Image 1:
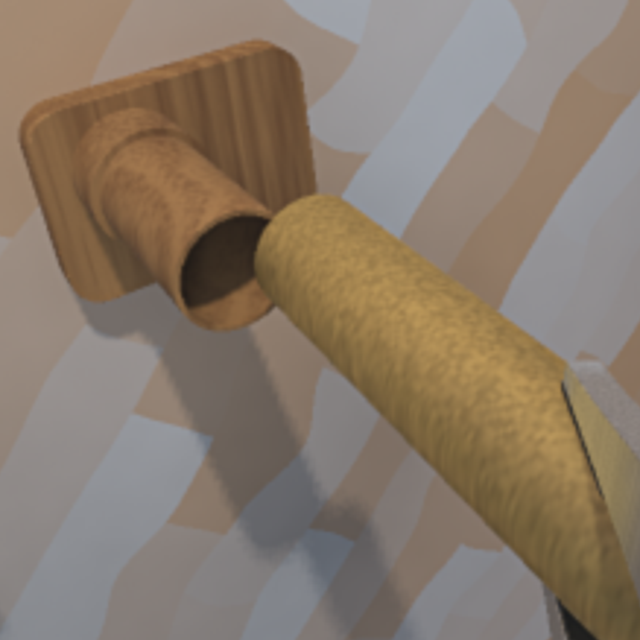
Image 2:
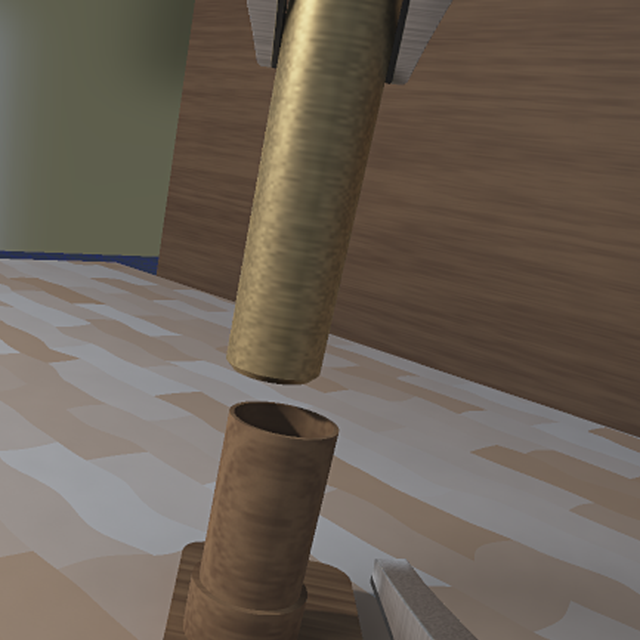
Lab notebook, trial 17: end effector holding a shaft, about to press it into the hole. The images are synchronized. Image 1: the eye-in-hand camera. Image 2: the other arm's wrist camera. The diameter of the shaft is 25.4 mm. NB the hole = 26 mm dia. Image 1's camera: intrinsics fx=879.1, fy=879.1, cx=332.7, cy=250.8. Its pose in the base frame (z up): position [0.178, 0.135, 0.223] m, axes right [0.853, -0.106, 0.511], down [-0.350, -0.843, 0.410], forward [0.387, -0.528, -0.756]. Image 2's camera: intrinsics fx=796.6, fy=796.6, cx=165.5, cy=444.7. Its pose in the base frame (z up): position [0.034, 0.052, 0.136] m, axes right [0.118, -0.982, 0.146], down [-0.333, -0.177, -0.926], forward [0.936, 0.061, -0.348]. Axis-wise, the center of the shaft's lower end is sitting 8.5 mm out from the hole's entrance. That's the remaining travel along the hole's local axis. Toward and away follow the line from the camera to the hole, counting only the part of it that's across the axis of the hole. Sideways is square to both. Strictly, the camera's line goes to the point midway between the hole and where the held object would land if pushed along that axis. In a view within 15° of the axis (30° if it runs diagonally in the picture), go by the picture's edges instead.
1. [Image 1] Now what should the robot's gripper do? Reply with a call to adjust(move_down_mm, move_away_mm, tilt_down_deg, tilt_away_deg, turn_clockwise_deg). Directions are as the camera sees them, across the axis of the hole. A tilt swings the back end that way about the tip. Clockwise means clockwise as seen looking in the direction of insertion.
adjust(13.2, -2.5, -1, 1, 0)
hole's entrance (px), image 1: (237, 272)
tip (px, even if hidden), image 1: (306, 248)
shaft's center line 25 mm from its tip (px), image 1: (371, 304)
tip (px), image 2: (271, 372)
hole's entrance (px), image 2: (283, 419)
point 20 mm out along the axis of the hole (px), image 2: (299, 343)
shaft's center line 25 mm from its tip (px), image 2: (290, 279)
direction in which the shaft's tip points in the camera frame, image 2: [-0.14, 0.92, 0.37]
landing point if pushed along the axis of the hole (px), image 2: (265, 402)
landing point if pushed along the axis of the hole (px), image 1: (287, 232)
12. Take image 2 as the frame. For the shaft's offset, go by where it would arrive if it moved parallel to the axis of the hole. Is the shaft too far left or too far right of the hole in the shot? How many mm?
Left, 5.6 mm
